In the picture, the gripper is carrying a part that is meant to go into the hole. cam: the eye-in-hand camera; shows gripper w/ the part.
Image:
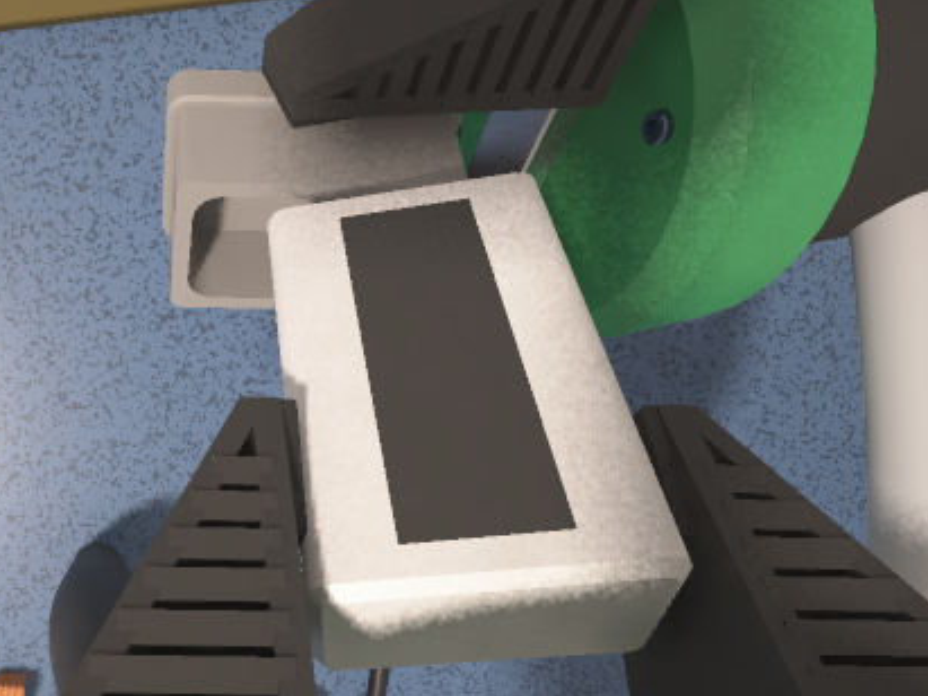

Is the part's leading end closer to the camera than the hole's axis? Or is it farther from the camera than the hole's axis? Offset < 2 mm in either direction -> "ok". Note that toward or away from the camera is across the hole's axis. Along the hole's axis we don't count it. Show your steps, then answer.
Tip at (395, 240), hole at (310, 252)
Gap along the axis ≈ 9.2 mm
Pushed straight in, it lands at (387, 193)
Its miss has a component of 41.8 px closer to the camera
Scale that way ≈ 4.82 px/mm
Offset = 41.8 / 4.82 = 8.7 mm
Final answer: closer
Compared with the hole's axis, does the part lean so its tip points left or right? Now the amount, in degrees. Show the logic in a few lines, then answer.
Tip at (395, 240)
50 mm back along its center line: (467, 548)
If it were straight, that would be at (454, 571)
The difference has a component of 13.3 px right
At about 9.78 px/mm, that's 13.3 / 9.78 = 1.4 mm
Its rear end leans asin(1.4 / 50) = 2° that way, so its tip points left
Final answer: 2° left
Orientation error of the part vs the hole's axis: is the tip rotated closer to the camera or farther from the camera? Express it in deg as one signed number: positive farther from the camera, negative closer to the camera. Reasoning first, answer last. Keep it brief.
Tip at (395, 240)
50 mm back along its center line: (467, 548)
If it were straight, that would be at (454, 571)
The difference has a component of 19.2 px closer to the camera
At about 3.7 px/mm, that's 19.2 / 3.7 = 5.2 mm
Its rear end leans asin(5.2 / 50) = 6° that way, so its tip points farther from the camera
Final answer: +6
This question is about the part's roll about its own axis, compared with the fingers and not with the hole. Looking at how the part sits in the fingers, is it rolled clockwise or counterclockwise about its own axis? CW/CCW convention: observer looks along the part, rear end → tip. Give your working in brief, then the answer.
Across its tip, its midline runs from (280, 257) to (515, 222)
Square in the fingers, that would run from (281, 237) to (509, 243)
So it's rolled about 13° counterclockwise
Final answer: counterclockwise
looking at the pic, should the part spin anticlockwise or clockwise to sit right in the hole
clockwise
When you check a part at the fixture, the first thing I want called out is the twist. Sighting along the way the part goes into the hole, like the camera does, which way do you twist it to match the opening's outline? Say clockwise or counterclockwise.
clockwise
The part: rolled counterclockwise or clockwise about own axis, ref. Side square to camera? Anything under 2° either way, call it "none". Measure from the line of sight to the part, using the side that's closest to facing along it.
clockwise
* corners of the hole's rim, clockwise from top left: (194, 196), (451, 202), (410, 301), (186, 296)
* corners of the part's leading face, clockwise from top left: (276, 211), (523, 173), (507, 267), (284, 298)
